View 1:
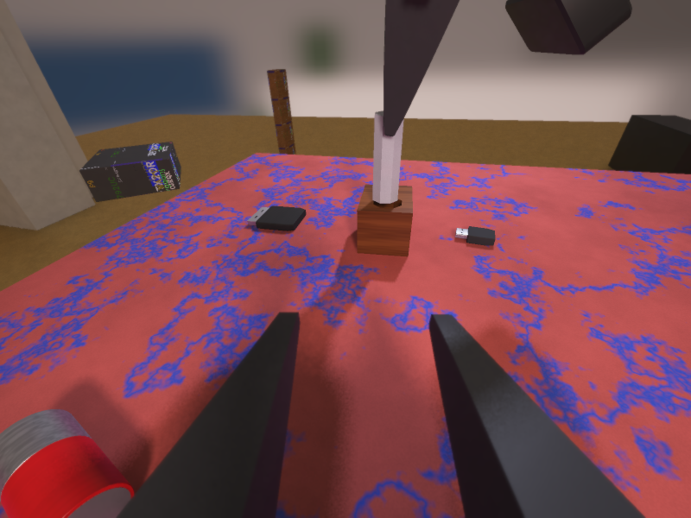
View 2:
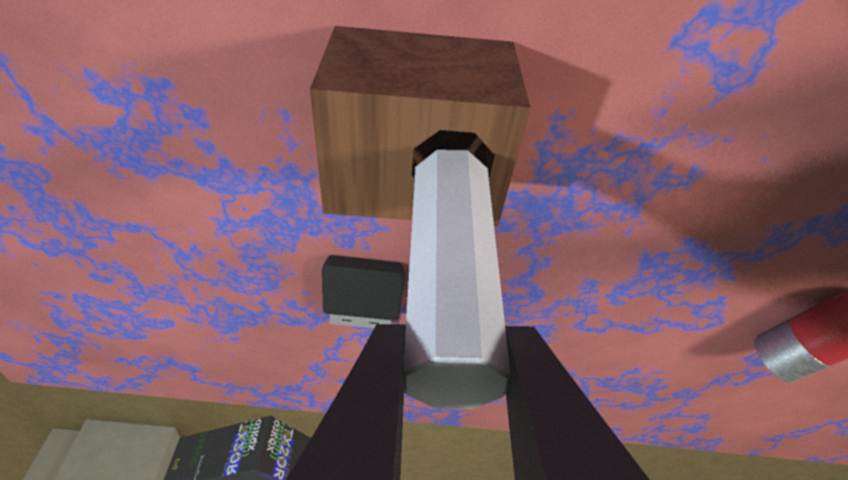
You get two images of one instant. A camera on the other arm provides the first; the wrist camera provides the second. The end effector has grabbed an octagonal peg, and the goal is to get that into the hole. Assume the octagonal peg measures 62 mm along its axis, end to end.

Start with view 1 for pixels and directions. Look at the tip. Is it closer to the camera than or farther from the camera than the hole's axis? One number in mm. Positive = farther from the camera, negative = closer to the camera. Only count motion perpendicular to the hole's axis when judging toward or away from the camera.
0.3
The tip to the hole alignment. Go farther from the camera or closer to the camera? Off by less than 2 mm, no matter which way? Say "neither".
neither
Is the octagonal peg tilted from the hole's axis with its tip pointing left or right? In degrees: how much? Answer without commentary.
0 degrees
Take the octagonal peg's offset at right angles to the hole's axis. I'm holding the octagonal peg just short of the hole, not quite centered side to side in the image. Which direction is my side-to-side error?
Leftward.
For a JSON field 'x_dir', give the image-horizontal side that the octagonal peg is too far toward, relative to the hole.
left
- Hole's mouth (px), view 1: (387, 202)
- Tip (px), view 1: (384, 198)
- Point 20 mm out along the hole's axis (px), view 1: (388, 177)
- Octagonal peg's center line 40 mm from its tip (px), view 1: (387, 146)
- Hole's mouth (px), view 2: (452, 165)
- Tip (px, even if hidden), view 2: (450, 178)
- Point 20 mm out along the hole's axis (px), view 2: (453, 214)
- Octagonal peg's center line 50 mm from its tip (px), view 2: (454, 333)
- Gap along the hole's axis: 2.8 mm
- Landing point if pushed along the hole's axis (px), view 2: (450, 171)
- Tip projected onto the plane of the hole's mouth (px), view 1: (384, 202)
